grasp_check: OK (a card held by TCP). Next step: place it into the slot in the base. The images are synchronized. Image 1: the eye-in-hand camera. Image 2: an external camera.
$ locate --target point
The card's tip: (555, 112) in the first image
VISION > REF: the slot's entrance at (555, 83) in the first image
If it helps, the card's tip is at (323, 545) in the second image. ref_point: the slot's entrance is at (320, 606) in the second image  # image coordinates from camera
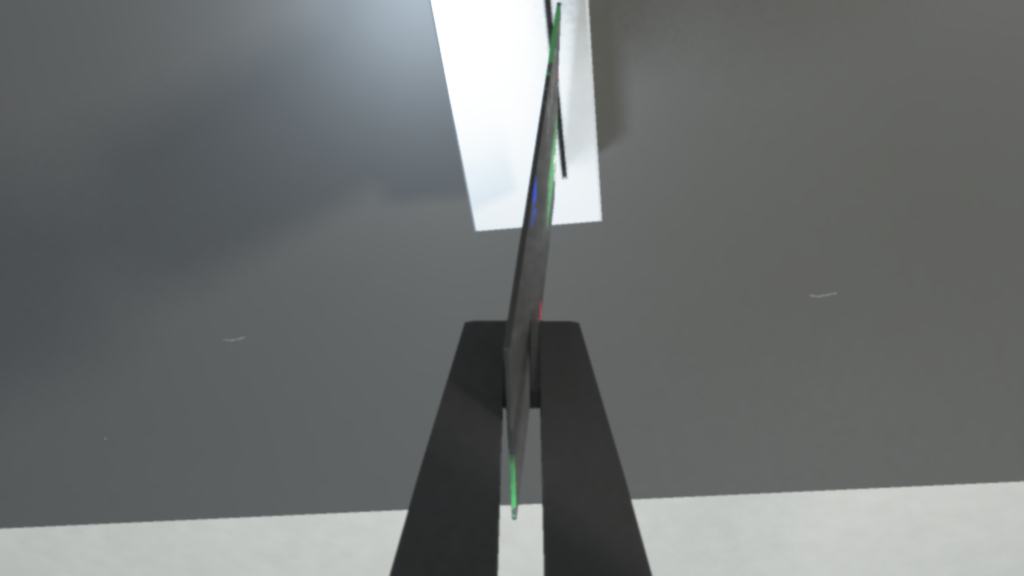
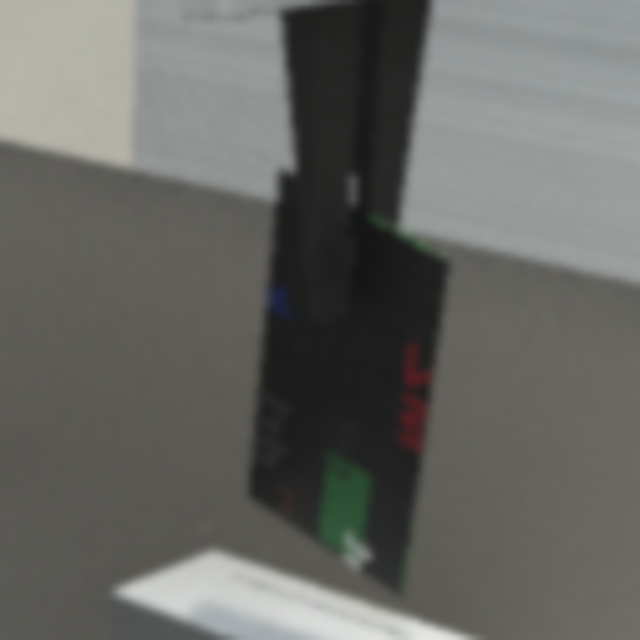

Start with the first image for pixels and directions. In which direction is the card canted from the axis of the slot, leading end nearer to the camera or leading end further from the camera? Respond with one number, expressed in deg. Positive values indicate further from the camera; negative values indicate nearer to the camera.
-10

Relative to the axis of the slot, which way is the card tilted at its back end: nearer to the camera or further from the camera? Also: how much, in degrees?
10° further

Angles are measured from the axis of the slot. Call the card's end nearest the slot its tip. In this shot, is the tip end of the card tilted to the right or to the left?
It's tilted to the right.

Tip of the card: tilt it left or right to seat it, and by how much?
Left by 5°

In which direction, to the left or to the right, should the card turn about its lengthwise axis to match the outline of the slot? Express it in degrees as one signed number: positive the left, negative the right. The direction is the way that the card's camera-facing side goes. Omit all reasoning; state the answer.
7

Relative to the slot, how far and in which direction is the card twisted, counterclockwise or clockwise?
It's twisted 7° clockwise.

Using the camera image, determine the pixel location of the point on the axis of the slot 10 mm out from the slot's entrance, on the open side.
(555, 101)

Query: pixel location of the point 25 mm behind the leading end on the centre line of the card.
(546, 185)

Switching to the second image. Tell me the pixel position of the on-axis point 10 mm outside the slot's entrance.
(322, 568)

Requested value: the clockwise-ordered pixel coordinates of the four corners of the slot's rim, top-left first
(236, 578), (240, 576), (409, 636), (405, 638)

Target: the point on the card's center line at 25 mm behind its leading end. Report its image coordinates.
(333, 454)

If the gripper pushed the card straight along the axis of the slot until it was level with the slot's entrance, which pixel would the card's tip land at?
(320, 606)

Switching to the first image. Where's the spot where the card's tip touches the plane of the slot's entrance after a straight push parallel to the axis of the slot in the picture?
(555, 82)

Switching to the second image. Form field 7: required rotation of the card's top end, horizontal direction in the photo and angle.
Left, 3°

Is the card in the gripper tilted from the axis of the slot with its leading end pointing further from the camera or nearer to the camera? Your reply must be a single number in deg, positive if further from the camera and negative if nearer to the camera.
10

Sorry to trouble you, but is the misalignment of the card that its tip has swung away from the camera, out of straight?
Yes
